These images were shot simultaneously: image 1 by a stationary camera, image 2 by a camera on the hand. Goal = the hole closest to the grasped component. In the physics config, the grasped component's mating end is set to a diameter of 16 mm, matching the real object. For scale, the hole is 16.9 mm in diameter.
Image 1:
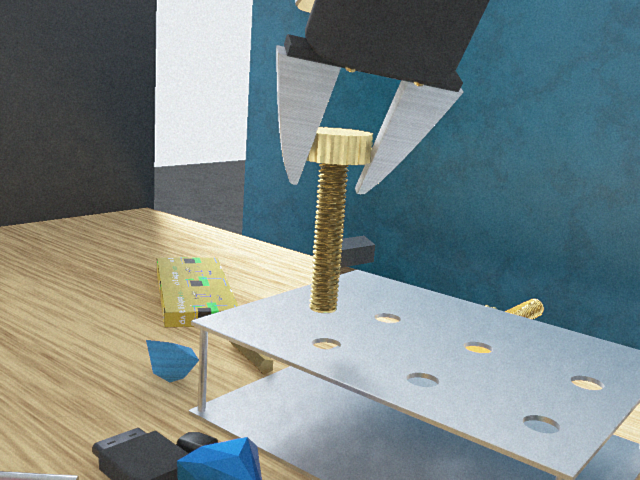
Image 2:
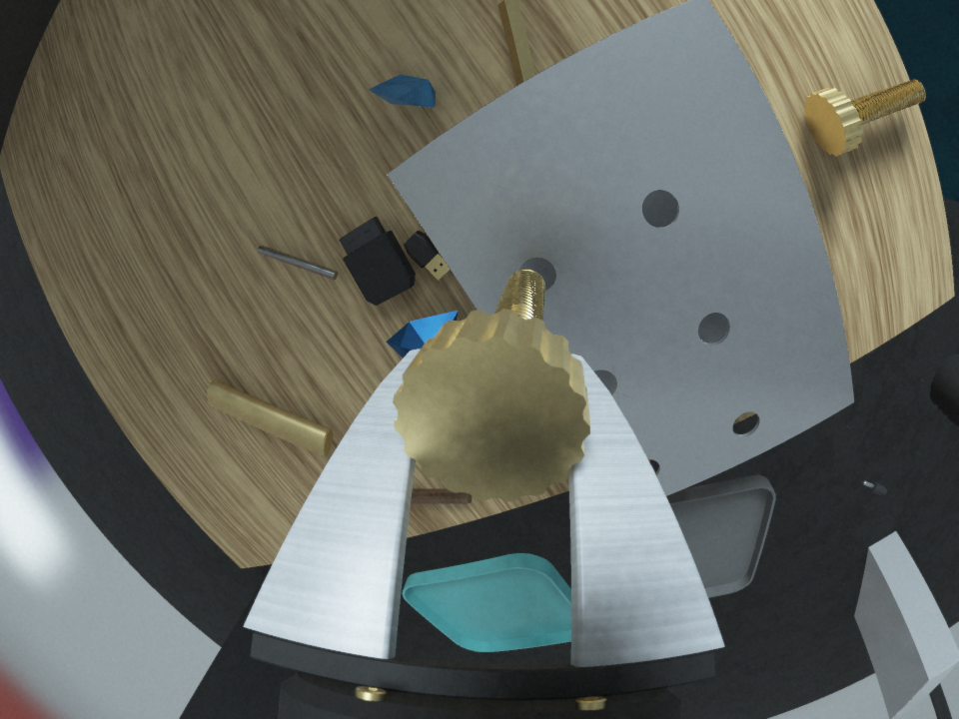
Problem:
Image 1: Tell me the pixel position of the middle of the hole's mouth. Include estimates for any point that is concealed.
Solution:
[326, 343]
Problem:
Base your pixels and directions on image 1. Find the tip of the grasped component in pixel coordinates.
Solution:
[323, 308]
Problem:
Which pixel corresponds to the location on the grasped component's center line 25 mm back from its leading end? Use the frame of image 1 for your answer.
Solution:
[326, 265]
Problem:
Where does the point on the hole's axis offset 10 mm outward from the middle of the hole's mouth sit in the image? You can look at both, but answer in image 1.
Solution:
[327, 327]
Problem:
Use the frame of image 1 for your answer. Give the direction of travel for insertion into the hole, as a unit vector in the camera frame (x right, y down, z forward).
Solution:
[-0.07, 0.97, 0.24]
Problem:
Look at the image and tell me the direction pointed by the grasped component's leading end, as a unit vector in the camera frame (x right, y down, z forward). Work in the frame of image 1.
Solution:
[-0.07, 0.97, 0.24]
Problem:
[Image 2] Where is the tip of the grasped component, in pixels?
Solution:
[526, 287]
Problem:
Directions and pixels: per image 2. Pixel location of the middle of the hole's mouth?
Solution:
[537, 275]
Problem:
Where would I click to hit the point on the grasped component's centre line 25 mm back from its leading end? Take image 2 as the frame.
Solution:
[521, 307]
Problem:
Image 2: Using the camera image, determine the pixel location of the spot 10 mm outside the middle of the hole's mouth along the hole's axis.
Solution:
[536, 281]
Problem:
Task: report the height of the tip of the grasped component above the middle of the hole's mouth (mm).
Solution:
21
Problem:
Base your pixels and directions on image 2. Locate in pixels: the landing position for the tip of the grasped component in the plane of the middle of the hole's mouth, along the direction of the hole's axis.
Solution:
[529, 274]
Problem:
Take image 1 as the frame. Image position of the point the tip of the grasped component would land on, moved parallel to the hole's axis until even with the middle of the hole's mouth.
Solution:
[320, 343]
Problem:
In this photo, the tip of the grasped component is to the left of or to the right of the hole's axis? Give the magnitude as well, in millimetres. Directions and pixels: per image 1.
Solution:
3 mm left
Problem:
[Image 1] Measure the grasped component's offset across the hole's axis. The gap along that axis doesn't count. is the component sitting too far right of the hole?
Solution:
no
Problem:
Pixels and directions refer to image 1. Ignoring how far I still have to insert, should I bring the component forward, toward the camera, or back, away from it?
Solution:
I should bring it back.
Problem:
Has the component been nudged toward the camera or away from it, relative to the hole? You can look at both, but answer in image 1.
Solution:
Toward it
